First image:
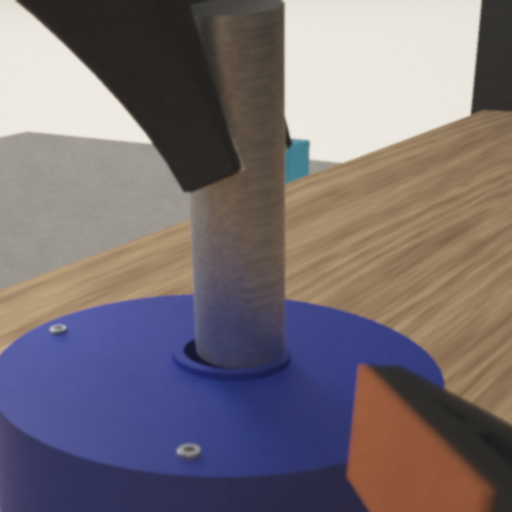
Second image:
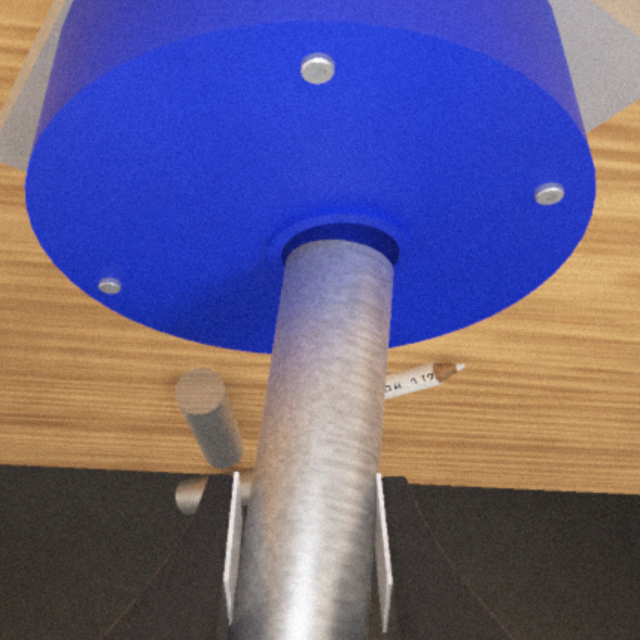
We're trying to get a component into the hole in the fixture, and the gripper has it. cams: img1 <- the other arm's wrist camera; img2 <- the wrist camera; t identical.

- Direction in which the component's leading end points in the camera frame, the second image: [0.14, -0.86, 0.48]
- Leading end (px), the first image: [240, 346]
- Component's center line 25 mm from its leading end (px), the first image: [238, 248]
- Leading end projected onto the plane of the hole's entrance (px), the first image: [240, 351]
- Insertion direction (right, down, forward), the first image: [0.04, 0.94, 0.34]
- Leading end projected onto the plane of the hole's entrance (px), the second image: [339, 263]
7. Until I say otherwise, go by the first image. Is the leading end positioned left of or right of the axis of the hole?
Right
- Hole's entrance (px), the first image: [231, 350]
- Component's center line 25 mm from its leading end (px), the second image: [325, 389]
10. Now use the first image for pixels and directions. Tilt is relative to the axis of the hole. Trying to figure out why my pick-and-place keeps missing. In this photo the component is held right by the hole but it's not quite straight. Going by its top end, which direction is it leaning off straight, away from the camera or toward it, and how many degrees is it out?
Toward the camera, 7°
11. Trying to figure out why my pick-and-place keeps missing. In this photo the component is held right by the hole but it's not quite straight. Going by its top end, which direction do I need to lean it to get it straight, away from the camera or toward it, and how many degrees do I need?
Away from the camera, 7°
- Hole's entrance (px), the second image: [340, 256]
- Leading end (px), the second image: [339, 269]
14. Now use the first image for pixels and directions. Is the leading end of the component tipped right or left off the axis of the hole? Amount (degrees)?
Right, 2 deg
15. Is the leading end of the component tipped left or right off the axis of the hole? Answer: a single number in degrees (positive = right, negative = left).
+2
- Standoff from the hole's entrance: 1.4 mm
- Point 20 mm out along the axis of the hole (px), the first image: [232, 269]
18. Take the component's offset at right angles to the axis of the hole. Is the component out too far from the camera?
No
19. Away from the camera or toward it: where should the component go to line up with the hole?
Away from it
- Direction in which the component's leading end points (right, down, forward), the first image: [0.09, 0.89, 0.44]
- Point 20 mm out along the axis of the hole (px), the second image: [343, 350]
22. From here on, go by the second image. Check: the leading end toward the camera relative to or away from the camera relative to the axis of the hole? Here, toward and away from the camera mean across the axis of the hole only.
Away
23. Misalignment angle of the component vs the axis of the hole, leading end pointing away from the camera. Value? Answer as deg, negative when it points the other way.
0
